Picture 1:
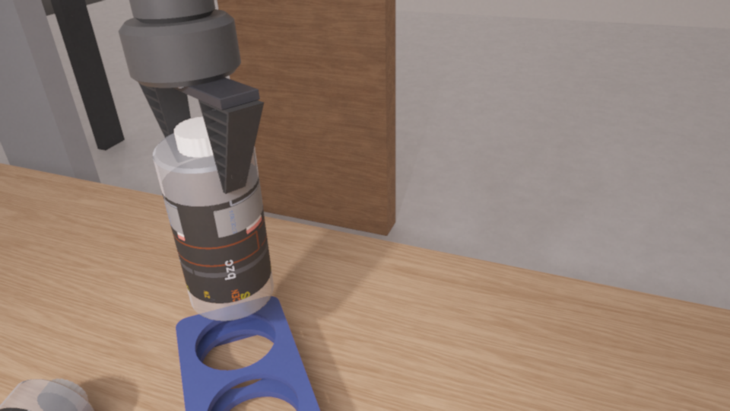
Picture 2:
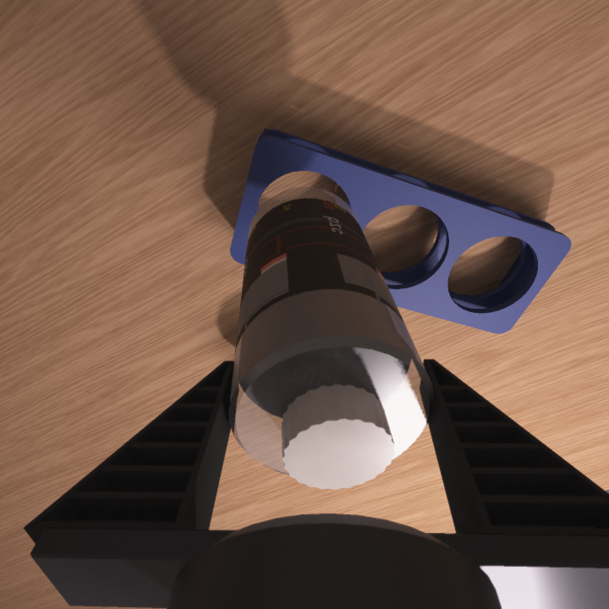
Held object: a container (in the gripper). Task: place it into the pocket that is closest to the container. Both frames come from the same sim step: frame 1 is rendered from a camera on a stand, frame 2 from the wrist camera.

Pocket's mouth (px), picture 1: (235, 339)
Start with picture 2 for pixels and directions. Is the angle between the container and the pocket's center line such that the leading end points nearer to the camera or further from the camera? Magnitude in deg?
Nearer, 1°
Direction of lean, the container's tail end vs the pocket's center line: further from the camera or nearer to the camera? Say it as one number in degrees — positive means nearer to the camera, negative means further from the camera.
-1
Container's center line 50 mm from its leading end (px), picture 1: (222, 239)
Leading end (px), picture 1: (232, 292)
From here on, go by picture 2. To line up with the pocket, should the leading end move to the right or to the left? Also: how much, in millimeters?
Right, 0.2 mm
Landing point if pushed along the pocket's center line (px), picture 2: (303, 211)
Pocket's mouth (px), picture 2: (303, 219)
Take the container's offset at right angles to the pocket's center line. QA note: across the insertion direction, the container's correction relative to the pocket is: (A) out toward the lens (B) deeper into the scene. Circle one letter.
B
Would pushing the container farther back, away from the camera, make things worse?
No
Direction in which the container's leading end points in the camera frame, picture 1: [0.01, 0.82, 0.57]
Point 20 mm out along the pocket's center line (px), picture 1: (231, 320)
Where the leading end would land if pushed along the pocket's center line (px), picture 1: (241, 335)
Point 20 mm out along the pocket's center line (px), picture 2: (304, 232)
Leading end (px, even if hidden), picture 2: (304, 241)
